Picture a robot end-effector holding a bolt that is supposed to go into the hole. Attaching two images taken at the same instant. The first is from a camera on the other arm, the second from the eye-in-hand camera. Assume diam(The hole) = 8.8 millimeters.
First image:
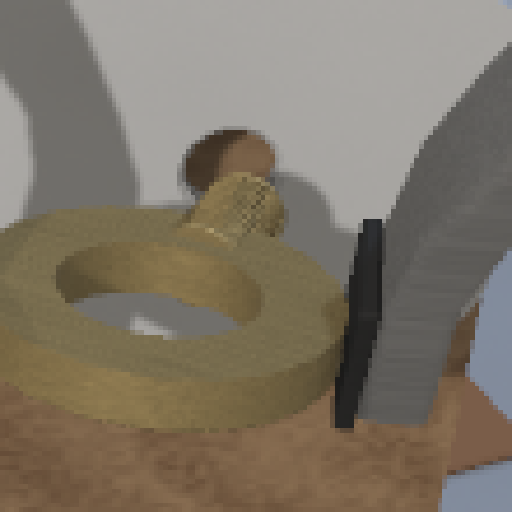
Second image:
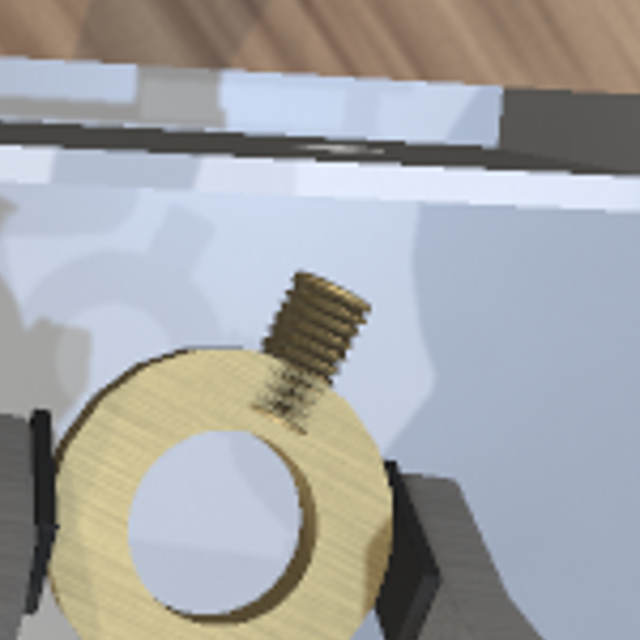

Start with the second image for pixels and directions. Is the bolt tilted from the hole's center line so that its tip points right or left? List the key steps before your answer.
Tip at [334, 289]
30 mm back along its center line: [184, 588]
If it were straight, that would be at [307, 606]
The difference has a component of 120.7 px left
At about 11.02 px/mm, that's 120.7 / 11.02 = 11.0 mm
Its back end leans asin(11.0 / 30) = 22° that way, so its tip points right
Answer: Right
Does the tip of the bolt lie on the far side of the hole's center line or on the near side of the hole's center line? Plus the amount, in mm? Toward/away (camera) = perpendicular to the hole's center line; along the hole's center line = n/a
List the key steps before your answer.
The second image: tip at [334, 289], hole at [335, 178]
The first image: tip at [245, 212], hole at [231, 174]
Let g be the gap along the axis, d the offset away from the second image's camera, and s the offset to the right in the second image
s ≈ 0.7 mm
In the second image it looks 10.0 mm out along the axis: 1.0 g - 0.07 d = 10.0
In the first image it looks 3.6 mm out along the axis: 0.55 g + 0.83 d - 0.03 s = 3.6
Solving: g = 9.8 mm, d = -2.2 mm
Answer: Near side, 2.2 mm
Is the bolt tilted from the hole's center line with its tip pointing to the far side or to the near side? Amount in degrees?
Far side, 18°
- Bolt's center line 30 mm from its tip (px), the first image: [128, 344]
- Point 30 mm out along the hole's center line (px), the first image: [268, 369]
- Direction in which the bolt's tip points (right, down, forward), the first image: [0.37, -0.46, 0.80]
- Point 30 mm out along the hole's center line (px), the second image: [309, 496]
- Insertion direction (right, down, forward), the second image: [0.06, -0.99, -0.16]
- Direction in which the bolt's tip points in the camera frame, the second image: [0.46, -0.89, 0.08]
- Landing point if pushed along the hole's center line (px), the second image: [343, 180]
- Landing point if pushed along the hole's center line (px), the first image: [234, 153]
